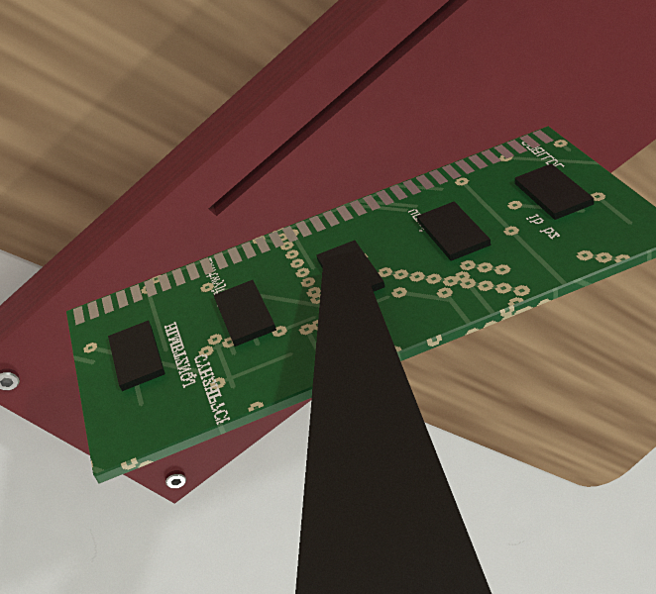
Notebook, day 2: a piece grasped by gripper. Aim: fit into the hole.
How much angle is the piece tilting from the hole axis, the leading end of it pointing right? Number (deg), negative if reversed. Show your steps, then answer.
Leading end at [314, 219]
30 mm back along its center line: [401, 351]
If it were straight, that would be at [380, 359]
The difference has a component of 21.3 px right
At about 8.73 px/mm, that's 21.3 / 8.73 = 2.4 mm
Its rear end leans asin(2.4 / 30) = 5° that way, so its leading end points left
Answer: -5

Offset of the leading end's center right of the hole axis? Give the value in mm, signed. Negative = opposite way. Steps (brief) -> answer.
Leading end at [314, 219], hole at [393, 55]
Gap along the axis ≈ 16.6 mm
Pushed straight in, it lands at [288, 164]
Its miss has a component of 102.1 px left
Scale that way ≈ 6.49 px/mm
Offset = 102.1 / 6.49 = 15.7 mm
Answer: -15.7

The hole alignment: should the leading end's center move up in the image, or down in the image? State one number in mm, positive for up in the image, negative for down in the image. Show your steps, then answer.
Leading end at [314, 219], hole at [393, 55]
Gap along the axis ≈ 16.6 mm
Pushed straight in, it lands at [288, 164]
Its miss has a component of 98.4 px down in the image
Scale that way ≈ 6.25 px/mm
Offset = 98.4 / 6.25 = 15.7 mm
Answer: 15.7

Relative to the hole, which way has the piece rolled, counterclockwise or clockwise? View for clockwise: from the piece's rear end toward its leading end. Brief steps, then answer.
Across its leading end, its midline runs from [78, 310] to [538, 133]
Matched to the hole, that would run from [140, 377] to [510, 44]
So it's rolled about 26° clockwise
Answer: Clockwise

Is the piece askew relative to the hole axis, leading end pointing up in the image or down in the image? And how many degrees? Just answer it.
Down, 1°

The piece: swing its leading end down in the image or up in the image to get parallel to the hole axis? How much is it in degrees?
Up, 1°

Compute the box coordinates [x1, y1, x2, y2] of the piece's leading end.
[76, 128, 538, 315]

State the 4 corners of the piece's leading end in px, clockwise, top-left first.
[76, 306], [538, 128], [538, 138], [80, 315]

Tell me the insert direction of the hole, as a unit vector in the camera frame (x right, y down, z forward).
[-0.22, -0.59, 0.78]

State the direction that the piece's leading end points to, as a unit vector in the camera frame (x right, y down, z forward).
[-0.30, -0.56, 0.77]

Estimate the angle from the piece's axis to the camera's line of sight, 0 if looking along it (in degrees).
36°
